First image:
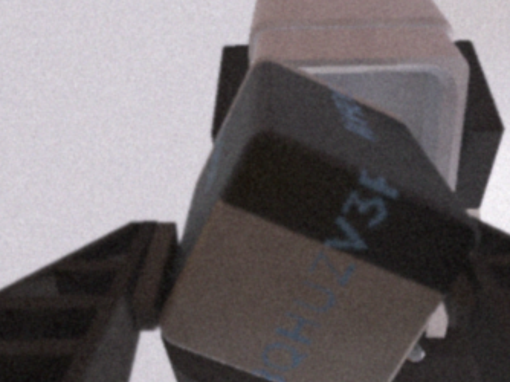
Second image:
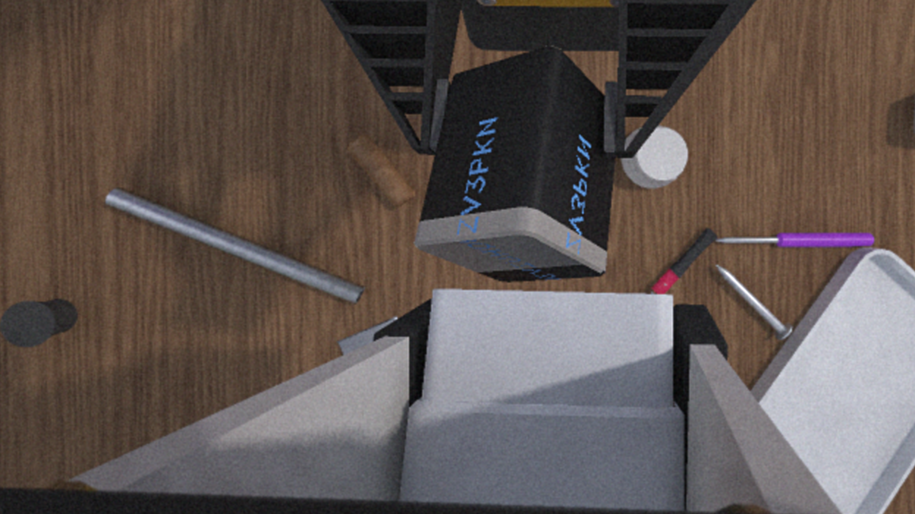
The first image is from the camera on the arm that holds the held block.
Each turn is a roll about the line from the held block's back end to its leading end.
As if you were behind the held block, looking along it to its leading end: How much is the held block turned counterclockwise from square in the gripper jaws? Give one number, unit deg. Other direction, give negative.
-27.3
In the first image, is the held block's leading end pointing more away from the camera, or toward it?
away
